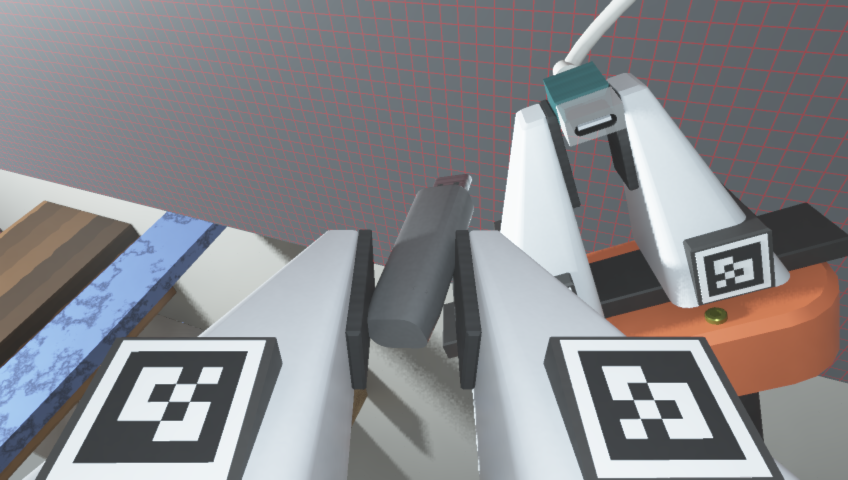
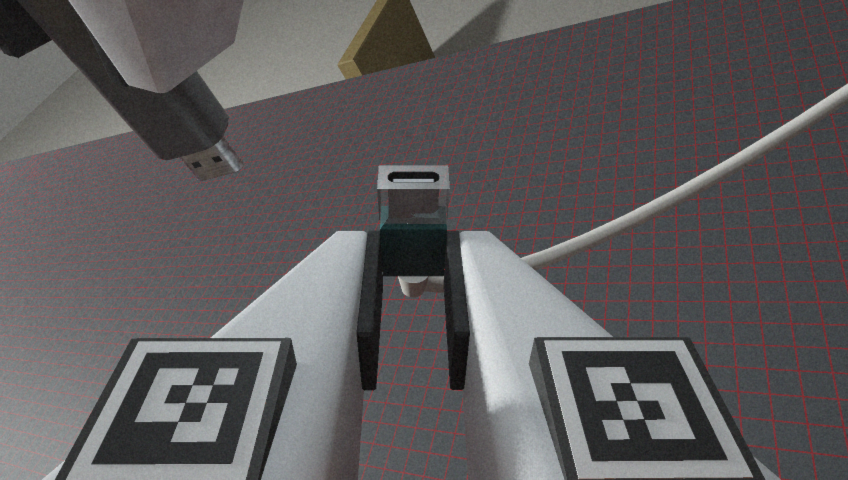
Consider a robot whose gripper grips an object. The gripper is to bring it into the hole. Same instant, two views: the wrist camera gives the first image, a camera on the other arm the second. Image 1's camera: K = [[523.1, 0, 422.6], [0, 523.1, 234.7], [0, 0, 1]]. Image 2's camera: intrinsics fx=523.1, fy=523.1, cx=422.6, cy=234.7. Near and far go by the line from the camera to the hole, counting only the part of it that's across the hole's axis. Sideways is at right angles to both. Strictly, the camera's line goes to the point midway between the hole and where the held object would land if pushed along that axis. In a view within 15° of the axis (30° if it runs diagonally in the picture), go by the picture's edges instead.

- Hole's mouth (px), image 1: [595, 125]
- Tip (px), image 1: [453, 179]
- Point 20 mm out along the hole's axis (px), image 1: [627, 178]
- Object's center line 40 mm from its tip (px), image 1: [395, 332]
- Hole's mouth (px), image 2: [413, 176]
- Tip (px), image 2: [221, 172]
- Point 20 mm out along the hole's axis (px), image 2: [413, 64]
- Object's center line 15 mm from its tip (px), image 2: [159, 94]
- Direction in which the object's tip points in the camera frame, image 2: [0.30, 0.64, 0.71]
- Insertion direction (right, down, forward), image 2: [-0.01, 0.68, 0.73]
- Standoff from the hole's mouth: 1.4 mm
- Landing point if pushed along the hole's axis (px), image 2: [223, 178]
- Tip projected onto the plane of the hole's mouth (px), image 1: [453, 176]
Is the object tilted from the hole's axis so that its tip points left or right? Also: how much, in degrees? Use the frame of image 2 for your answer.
Right, 18°
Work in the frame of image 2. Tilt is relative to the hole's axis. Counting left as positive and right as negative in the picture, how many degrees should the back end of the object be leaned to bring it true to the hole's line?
-18°
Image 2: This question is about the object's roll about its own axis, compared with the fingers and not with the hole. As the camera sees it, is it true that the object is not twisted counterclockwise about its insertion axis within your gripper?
No
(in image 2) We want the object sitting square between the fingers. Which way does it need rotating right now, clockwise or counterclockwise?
It needs rotating clockwise, by 23°.
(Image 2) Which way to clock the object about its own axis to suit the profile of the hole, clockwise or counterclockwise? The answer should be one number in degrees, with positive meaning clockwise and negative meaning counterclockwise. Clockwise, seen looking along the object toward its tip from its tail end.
-1
